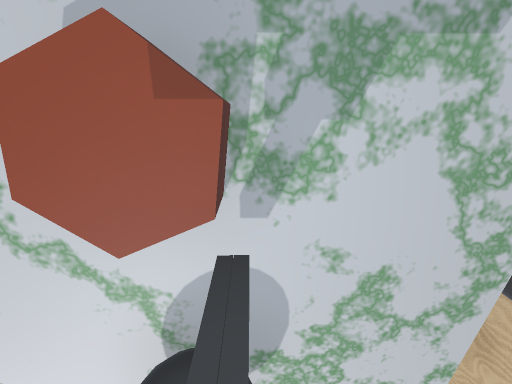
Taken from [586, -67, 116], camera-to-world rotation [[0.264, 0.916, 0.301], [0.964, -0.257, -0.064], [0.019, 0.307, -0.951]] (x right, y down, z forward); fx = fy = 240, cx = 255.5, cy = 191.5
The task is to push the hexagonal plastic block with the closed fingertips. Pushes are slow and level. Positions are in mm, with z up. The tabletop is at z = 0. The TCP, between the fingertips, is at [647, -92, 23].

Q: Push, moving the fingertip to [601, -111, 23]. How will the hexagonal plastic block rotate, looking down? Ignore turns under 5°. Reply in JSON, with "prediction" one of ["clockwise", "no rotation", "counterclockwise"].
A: {"prediction": "no rotation"}

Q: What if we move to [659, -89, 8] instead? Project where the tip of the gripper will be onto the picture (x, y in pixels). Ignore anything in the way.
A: [247, 267]
